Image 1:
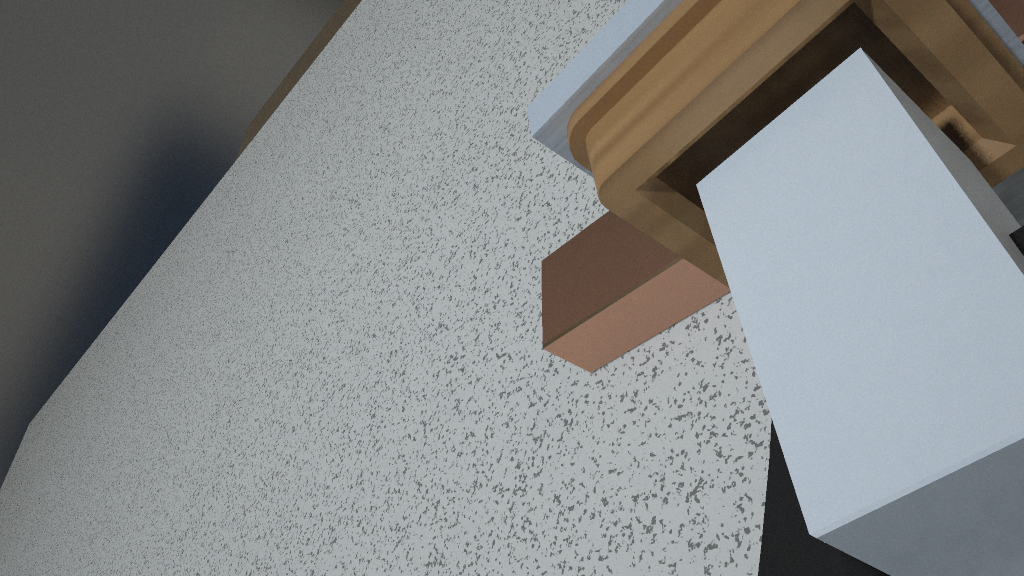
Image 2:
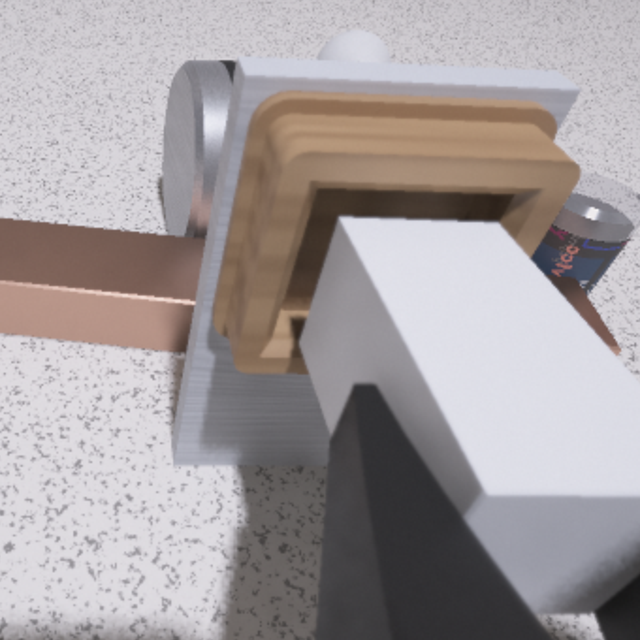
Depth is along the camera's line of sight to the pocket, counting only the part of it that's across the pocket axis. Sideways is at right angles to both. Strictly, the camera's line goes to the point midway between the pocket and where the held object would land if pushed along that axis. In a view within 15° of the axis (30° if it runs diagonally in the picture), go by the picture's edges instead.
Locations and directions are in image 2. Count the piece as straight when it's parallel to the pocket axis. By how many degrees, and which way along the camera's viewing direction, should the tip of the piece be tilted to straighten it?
3° toward the camera

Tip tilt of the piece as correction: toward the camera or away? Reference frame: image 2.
As correction, the tip should be tilted 3° toward the camera.

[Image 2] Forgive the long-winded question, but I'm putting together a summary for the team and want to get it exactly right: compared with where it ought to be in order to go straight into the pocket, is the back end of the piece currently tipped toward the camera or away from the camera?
Toward
